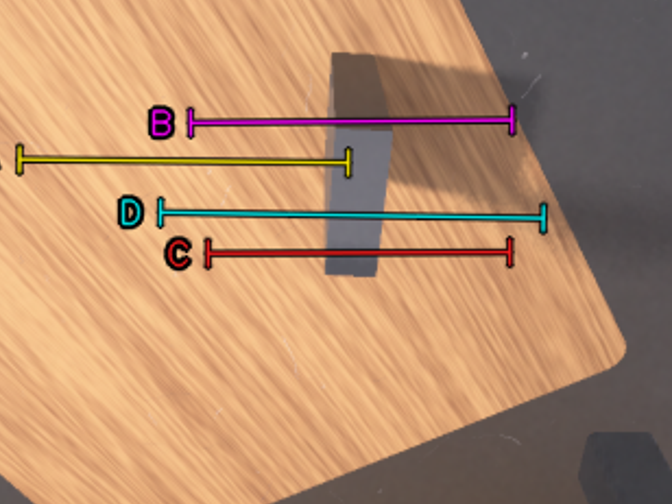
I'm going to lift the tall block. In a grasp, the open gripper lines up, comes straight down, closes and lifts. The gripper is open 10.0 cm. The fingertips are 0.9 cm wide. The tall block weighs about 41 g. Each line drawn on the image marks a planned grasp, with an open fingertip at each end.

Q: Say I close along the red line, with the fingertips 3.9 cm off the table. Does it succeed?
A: No.
